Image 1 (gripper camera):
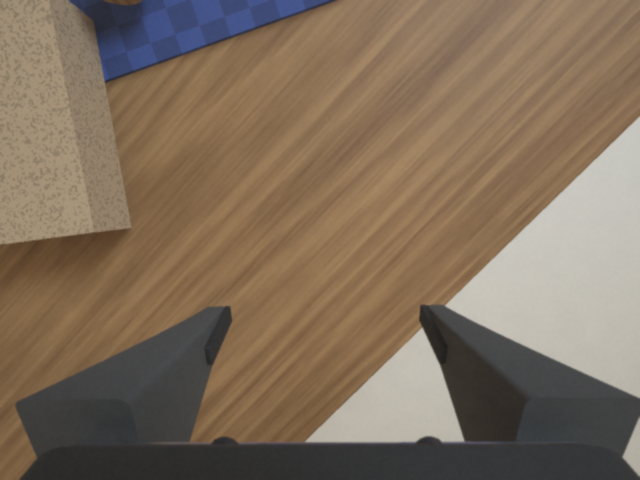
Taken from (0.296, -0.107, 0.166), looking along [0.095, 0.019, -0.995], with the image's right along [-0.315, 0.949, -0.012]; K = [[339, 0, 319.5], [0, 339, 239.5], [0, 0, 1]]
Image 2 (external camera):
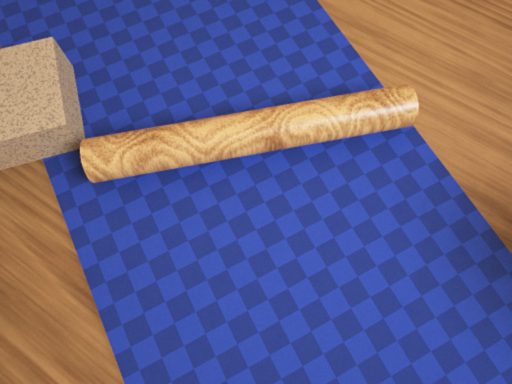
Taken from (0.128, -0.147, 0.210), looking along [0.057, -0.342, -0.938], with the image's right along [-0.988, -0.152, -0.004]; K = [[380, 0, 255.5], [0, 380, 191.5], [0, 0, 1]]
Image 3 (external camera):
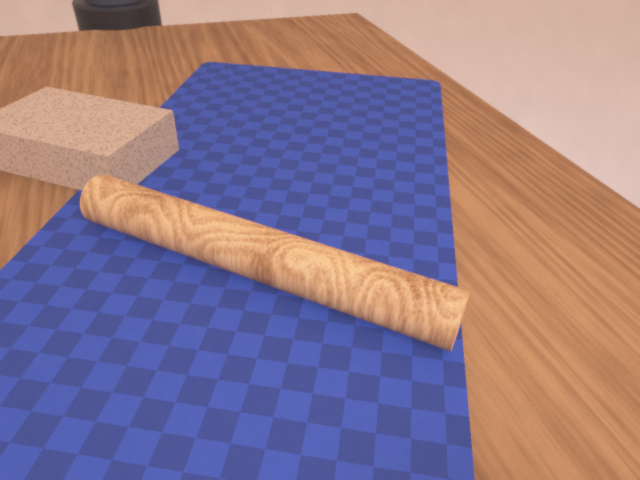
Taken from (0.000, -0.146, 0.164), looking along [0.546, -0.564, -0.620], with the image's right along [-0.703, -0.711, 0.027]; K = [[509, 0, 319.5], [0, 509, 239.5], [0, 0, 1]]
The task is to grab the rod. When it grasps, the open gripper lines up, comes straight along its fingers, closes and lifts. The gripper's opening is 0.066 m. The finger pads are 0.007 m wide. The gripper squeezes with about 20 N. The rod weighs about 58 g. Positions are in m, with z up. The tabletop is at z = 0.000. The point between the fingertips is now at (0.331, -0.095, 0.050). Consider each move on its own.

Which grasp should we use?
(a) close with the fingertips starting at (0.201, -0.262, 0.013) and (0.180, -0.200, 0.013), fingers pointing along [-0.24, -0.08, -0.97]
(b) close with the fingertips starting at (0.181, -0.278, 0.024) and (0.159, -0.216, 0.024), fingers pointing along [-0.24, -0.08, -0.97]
(a)
